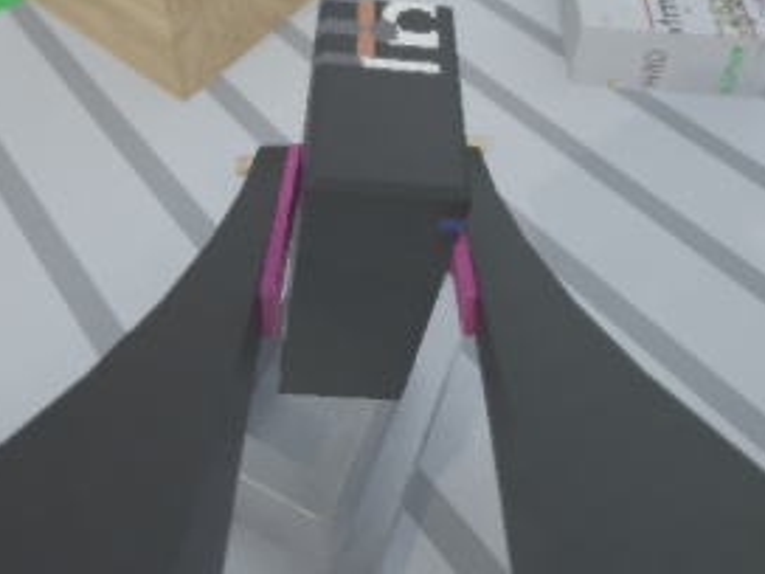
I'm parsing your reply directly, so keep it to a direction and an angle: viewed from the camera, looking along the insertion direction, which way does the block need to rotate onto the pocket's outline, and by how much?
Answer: clockwise 25°

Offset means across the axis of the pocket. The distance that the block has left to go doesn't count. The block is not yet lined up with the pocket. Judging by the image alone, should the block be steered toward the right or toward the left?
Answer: Toward the left

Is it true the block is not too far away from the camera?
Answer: Yes

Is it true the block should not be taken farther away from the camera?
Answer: No

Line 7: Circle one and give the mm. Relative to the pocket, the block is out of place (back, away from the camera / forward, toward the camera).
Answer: Forward, toward the camera, 6 mm

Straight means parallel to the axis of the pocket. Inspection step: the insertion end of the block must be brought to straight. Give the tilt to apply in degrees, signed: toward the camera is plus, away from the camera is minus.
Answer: 5°

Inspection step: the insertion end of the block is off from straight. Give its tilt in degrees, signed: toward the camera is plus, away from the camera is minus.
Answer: -5°

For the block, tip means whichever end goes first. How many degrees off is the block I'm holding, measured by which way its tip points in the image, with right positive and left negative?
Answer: -7°

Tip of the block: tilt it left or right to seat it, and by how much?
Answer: Right by 7°
